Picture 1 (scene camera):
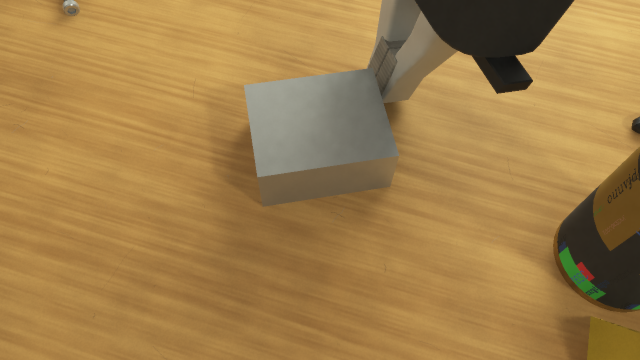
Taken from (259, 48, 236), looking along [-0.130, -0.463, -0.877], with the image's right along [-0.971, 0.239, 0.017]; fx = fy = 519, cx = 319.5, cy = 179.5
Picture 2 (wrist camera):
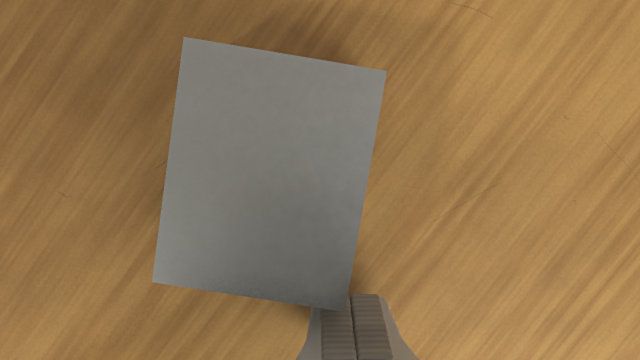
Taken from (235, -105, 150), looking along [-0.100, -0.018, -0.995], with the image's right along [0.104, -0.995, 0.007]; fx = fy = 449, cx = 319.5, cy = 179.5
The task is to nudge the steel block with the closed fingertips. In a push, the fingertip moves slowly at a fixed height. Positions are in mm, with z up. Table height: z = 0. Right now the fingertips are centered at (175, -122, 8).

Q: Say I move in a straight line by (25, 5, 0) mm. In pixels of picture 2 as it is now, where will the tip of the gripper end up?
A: (343, 246)

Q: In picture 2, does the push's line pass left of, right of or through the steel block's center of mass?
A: Right of it

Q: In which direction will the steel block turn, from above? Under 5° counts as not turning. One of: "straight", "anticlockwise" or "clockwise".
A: anticlockwise
